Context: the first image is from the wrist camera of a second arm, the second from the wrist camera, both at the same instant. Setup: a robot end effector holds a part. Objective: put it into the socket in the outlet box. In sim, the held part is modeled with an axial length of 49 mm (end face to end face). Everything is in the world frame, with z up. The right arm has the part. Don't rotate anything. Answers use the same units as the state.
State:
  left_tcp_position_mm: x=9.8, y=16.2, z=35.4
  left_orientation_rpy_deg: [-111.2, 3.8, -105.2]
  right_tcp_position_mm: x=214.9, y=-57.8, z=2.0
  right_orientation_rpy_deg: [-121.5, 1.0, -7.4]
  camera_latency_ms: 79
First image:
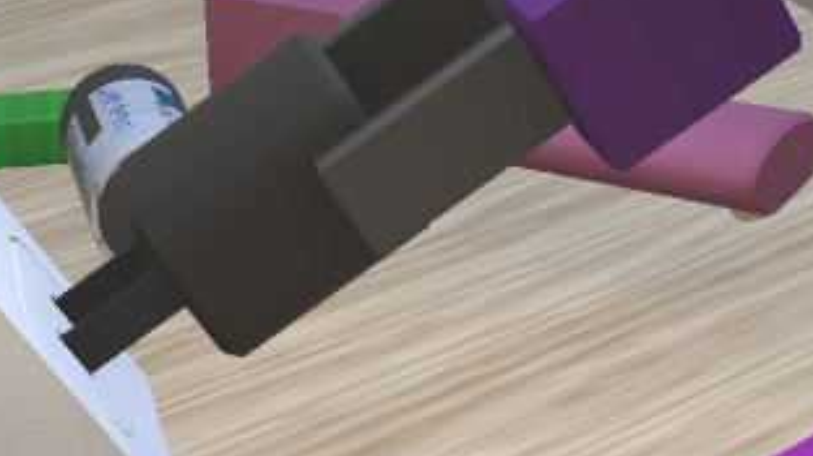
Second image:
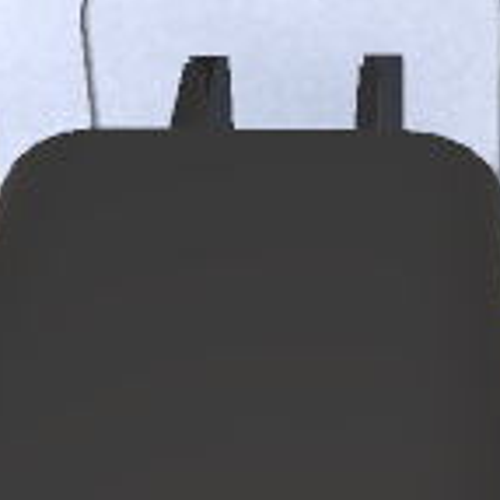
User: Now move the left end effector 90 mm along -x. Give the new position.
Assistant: x=-80.2, y=16.2, z=35.4
